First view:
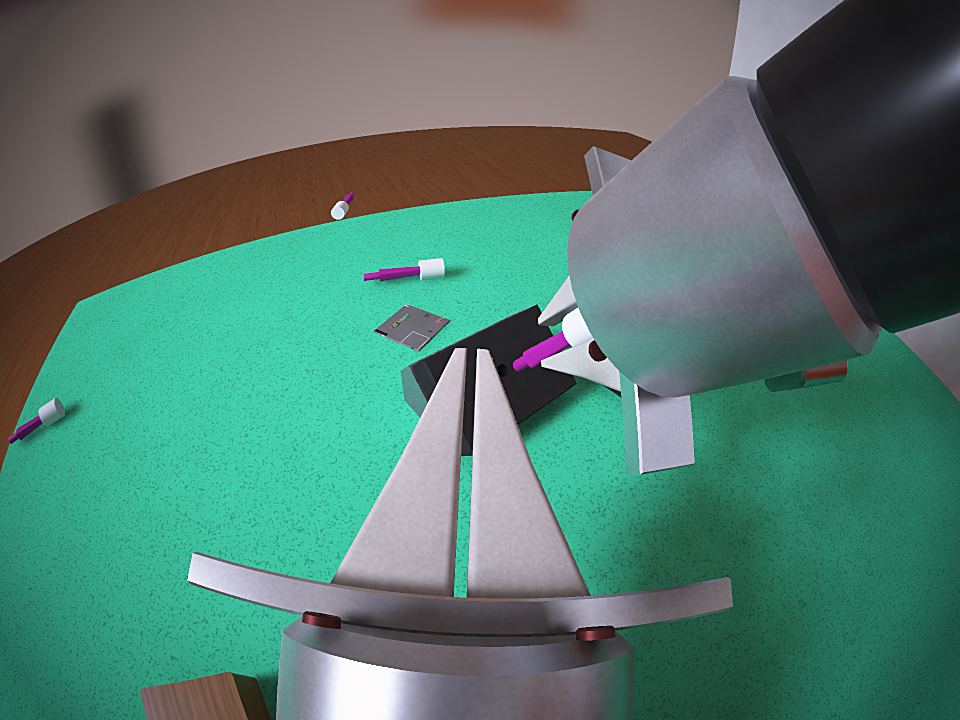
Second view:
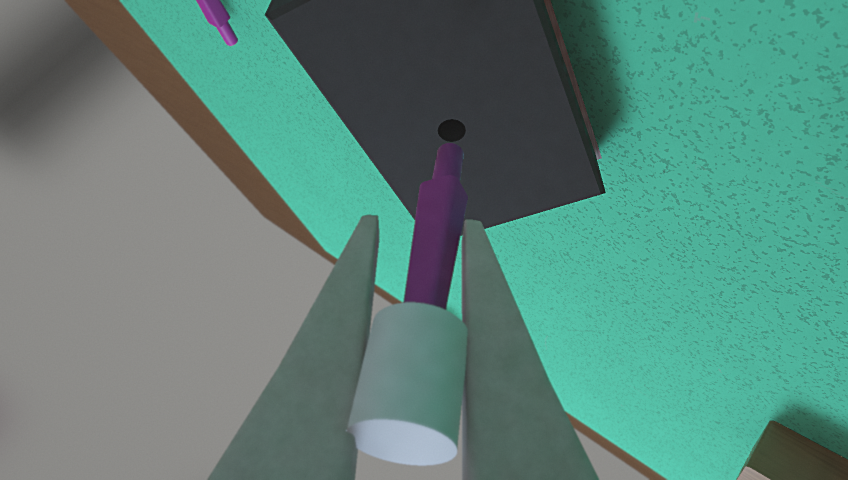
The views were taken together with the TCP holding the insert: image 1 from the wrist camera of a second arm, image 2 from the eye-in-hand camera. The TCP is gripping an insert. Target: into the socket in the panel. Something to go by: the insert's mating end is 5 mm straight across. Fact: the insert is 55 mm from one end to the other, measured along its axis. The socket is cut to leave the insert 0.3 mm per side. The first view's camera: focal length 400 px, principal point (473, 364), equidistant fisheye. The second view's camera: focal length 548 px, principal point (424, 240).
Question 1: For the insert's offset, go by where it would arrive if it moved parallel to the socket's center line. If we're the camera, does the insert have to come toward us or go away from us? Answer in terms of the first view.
toward us
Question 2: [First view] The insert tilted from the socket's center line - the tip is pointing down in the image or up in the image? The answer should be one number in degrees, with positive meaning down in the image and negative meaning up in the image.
6
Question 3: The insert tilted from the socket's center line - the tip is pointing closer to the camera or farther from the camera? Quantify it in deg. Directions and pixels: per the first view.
Closer, 2°
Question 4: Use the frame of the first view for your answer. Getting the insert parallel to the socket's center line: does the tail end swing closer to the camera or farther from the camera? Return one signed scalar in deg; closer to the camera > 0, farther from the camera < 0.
2
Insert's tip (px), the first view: (517, 365)
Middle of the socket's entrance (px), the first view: (502, 370)
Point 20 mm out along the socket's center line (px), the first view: (528, 361)
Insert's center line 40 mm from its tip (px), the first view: (580, 330)
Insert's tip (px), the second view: (450, 152)
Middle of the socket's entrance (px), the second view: (451, 130)
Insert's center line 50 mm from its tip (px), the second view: (407, 405)
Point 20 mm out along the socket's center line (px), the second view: (451, 201)
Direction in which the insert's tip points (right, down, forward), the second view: [0.14, -0.74, 0.65]
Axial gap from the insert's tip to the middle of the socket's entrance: 9 mm
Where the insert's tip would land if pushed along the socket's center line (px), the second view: (450, 122)
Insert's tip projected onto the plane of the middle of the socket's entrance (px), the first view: (506, 369)
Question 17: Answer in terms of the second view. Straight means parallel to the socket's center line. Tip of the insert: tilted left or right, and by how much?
Right by 6°
